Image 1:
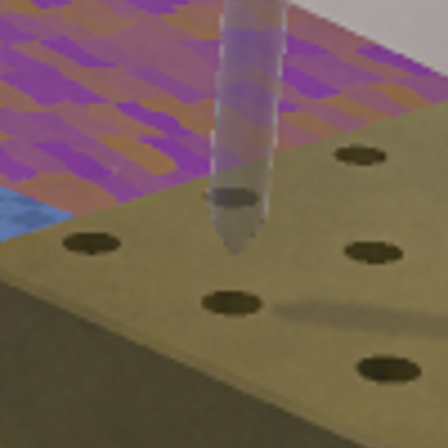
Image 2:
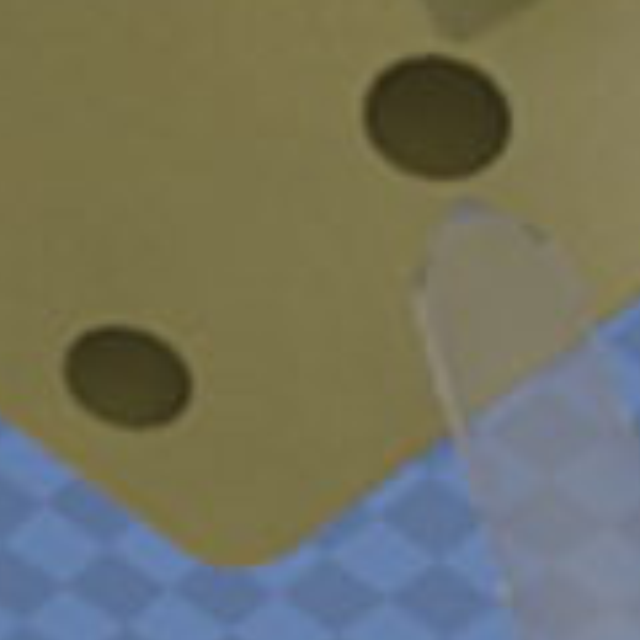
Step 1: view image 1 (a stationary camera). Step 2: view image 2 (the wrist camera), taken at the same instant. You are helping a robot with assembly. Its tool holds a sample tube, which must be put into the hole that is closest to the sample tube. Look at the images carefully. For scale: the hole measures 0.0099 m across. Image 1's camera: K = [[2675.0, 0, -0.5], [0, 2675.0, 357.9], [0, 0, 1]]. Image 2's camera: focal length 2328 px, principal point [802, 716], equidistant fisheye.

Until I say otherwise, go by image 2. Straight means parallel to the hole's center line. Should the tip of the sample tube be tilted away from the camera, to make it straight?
No
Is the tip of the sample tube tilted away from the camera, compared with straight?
Yes
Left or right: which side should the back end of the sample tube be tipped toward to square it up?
Left
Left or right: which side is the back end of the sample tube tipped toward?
Right
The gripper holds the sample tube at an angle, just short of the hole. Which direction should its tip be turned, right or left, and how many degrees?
Right, 18.0 degrees
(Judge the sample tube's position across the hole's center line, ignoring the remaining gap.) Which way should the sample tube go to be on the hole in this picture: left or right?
left
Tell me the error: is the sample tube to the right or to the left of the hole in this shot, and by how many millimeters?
To the right, 3.2 millimeters
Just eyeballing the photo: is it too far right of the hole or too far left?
It's too far right.
